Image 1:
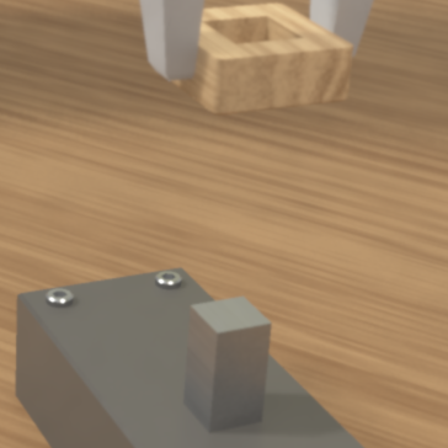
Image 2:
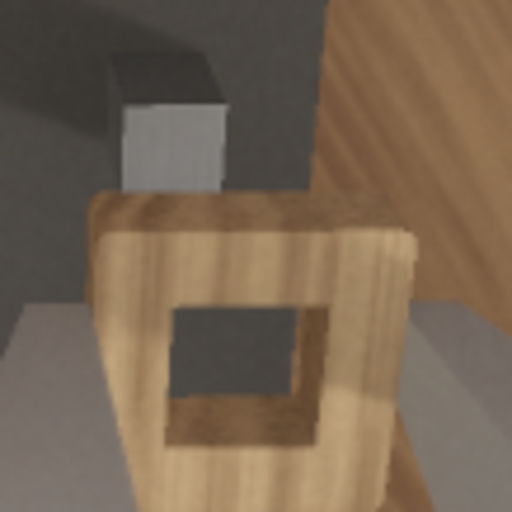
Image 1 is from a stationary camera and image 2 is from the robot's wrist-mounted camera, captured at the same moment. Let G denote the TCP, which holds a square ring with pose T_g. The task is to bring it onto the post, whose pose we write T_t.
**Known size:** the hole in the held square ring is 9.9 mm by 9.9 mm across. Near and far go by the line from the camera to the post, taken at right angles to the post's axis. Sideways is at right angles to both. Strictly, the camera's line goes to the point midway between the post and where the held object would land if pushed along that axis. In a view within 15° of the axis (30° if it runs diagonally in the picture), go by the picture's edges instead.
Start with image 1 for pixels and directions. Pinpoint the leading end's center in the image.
(247, 83)
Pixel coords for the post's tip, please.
(230, 314)
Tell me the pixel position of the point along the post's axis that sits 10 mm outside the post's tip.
(236, 251)
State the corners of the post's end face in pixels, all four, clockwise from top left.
(190, 305), (243, 296), (271, 323), (217, 333)
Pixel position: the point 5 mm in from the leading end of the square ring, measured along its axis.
(250, 47)
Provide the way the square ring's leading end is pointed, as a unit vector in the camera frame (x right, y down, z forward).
[-0.06, 0.91, 0.41]
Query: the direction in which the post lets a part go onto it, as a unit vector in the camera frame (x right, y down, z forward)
[-0.06, 0.91, 0.41]
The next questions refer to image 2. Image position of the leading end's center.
(229, 330)
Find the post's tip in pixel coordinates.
(173, 155)
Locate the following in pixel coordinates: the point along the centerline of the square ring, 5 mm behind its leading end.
(240, 362)
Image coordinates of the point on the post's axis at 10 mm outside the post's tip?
(186, 196)
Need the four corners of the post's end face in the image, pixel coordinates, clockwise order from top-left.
(124, 105), (227, 105), (220, 203), (120, 204)
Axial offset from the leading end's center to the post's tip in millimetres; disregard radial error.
34.7 mm
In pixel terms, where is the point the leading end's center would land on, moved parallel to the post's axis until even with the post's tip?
(174, 161)
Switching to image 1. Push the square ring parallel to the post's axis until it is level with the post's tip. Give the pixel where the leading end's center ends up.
(228, 312)
